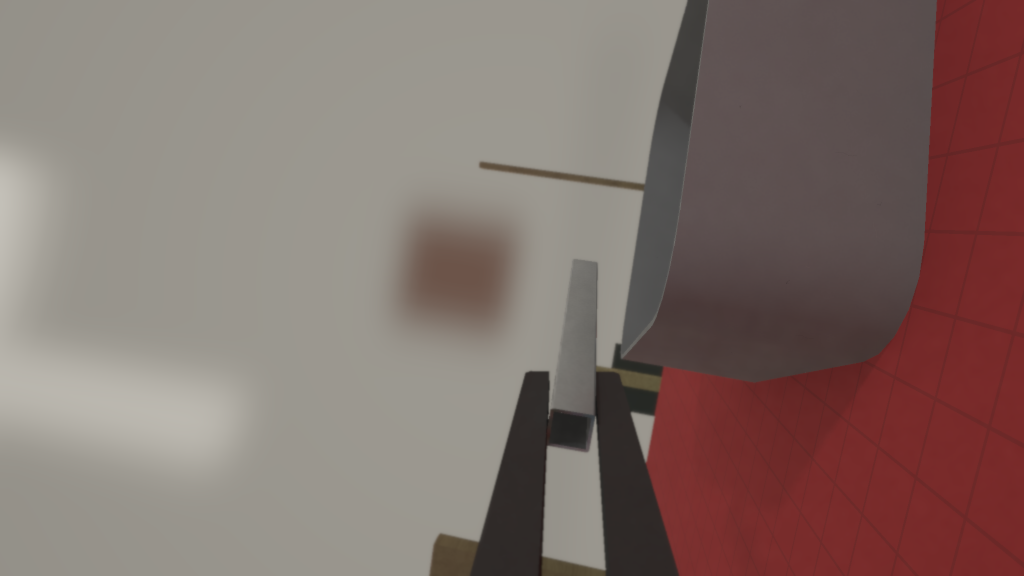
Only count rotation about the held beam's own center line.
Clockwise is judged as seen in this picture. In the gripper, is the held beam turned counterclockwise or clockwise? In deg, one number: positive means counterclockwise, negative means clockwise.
-8
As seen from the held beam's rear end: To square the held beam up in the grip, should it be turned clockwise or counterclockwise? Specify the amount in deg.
Counterclockwise, 8°
